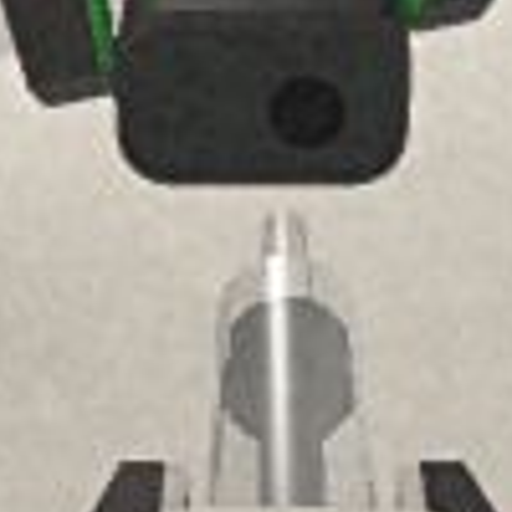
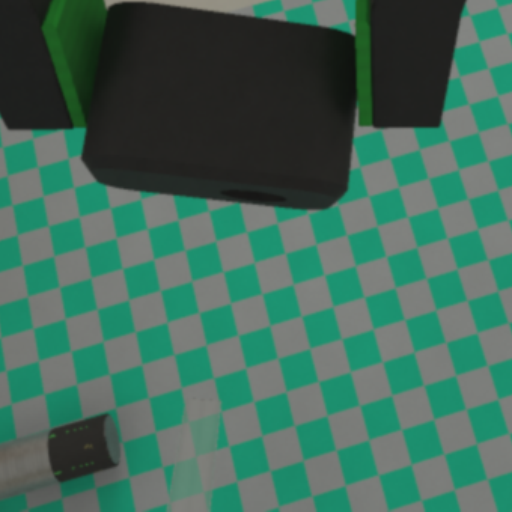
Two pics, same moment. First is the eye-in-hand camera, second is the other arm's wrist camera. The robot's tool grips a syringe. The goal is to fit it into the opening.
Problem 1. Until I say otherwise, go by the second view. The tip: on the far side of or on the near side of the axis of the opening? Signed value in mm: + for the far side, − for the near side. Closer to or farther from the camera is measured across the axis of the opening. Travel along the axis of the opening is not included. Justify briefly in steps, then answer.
The second view: tip at (203, 399), opening at (253, 196)
The first view: tip at (284, 229), opening at (307, 112)
Let g be the gap along the axis, d the offset away from the second view's camera, and s the offset to the right in the second view
s ≈ -3.1 mm
In the second view it looks 27.7 mm out along the axis: 0.99 g + 0.14 d = 27.7
In the first view it looks 12.0 mm out along the axis: 0.38 g + 0.92 d + 0.06 s = 12.0
Solving: g = 27.7 mm, d = 1.8 mm
So: +1.8

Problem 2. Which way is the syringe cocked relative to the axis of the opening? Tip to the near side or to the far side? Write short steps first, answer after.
Tip at (203, 399)
10 mm back along its center line: (192, 479)
If it were straight, that would be at (193, 478)
The difference has a component of 0.5 px to the near side
At about 0.94 px/mm, that's 0.5 / 0.94 = 0.5 mm
Its tail end leans asin(0.5 / 10) = 3° that way, so its tip points to the far side
So: far side

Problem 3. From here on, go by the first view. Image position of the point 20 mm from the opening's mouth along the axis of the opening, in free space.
(311, 183)

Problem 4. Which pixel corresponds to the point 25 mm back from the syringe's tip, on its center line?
(287, 335)

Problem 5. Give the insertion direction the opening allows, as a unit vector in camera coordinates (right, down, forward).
[0.00, -0.62, 0.78]

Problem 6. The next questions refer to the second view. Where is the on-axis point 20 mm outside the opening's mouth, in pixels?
(234, 342)

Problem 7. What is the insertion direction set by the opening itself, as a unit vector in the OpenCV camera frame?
[0.09, -0.95, 0.28]

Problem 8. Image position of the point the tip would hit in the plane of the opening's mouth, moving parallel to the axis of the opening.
(231, 195)

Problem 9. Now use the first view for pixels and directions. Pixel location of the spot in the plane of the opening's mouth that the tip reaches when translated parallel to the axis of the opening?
(281, 126)
